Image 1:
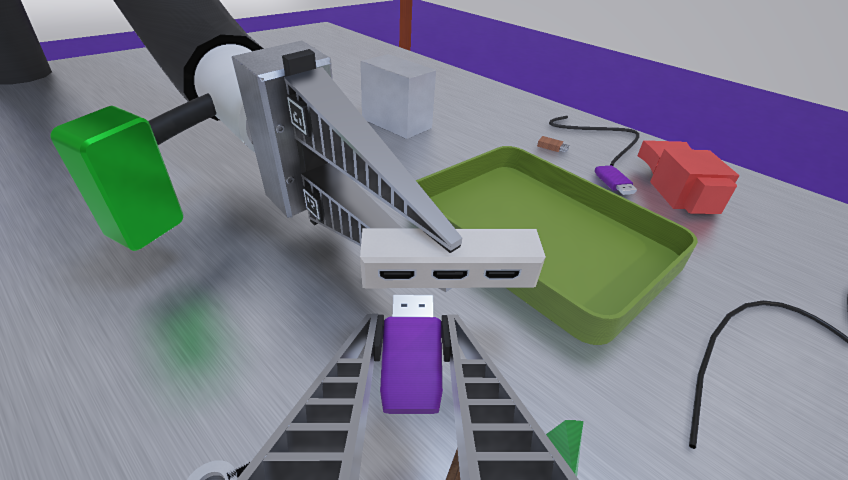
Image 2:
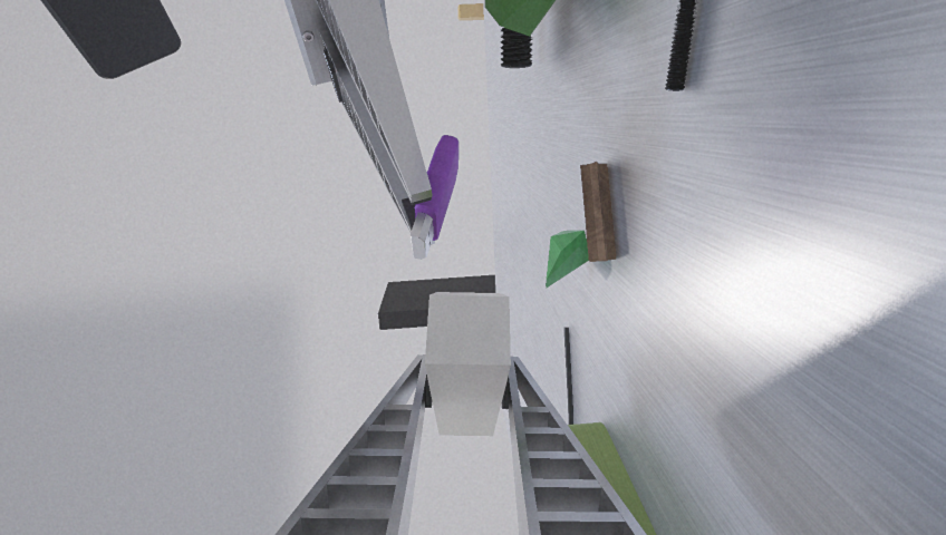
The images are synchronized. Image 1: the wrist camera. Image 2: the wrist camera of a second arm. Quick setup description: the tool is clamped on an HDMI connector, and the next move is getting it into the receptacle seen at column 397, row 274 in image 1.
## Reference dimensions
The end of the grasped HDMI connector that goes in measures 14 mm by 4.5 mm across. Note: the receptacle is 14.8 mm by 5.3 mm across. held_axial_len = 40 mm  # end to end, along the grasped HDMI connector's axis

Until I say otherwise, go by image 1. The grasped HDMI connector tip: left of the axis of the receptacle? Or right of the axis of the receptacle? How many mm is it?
Right, 6 mm

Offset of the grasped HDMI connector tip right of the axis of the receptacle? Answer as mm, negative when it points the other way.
6

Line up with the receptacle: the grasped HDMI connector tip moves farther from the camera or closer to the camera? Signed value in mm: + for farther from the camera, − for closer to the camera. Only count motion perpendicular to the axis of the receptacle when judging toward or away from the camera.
15

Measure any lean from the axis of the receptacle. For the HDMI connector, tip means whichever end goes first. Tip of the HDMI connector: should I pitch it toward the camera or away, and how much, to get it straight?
Away, 12°

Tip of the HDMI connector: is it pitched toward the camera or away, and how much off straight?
Toward, 12°
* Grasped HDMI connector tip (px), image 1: (413, 297)
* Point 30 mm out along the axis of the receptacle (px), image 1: (397, 334)
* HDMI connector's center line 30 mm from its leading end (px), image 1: (411, 380)
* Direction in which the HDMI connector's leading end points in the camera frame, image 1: [-0.01, -0.82, 0.58]
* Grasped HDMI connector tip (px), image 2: (418, 248)
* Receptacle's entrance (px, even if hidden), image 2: (466, 315)
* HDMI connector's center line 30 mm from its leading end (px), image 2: (443, 174)
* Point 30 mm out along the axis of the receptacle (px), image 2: (468, 225)
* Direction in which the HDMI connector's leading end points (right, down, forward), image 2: [-0.22, 0.85, -0.48]
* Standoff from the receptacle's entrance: 25 mm
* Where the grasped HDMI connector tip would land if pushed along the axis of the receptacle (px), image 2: (412, 322)
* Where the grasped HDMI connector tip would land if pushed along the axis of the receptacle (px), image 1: (411, 249)
